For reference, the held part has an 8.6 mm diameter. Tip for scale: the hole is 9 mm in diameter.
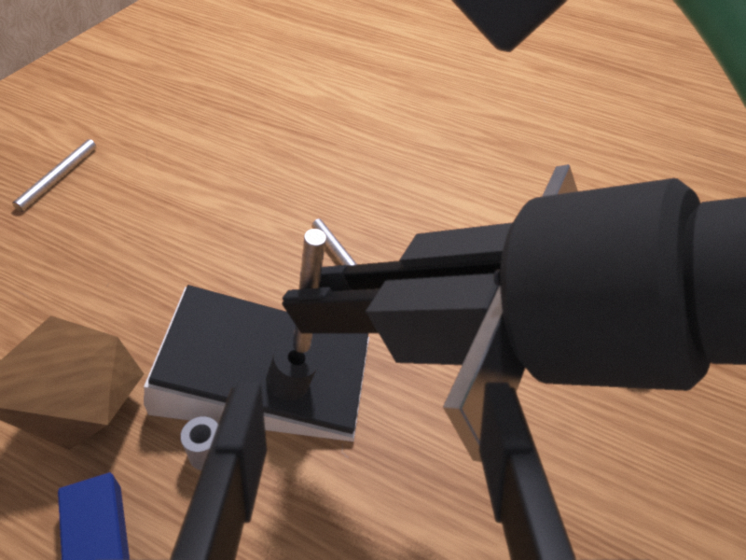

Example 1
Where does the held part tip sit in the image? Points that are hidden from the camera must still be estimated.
(301, 345)
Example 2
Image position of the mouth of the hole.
(296, 357)
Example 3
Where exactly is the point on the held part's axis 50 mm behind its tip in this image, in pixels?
(310, 279)
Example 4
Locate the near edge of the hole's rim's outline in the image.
(293, 364)
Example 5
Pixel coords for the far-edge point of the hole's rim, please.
(299, 350)
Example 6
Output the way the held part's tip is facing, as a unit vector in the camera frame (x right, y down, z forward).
[-0.16, 0.63, 0.76]
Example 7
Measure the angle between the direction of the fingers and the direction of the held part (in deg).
52°
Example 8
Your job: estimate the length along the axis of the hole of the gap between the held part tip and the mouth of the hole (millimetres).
9 mm
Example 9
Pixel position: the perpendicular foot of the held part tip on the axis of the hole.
(300, 347)
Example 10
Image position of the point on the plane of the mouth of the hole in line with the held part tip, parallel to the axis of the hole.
(298, 355)
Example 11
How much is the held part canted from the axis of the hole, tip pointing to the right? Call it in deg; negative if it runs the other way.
7
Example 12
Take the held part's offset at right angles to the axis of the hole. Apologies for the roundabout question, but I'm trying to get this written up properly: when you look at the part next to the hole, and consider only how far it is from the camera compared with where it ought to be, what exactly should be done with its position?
Move it closer to the camera
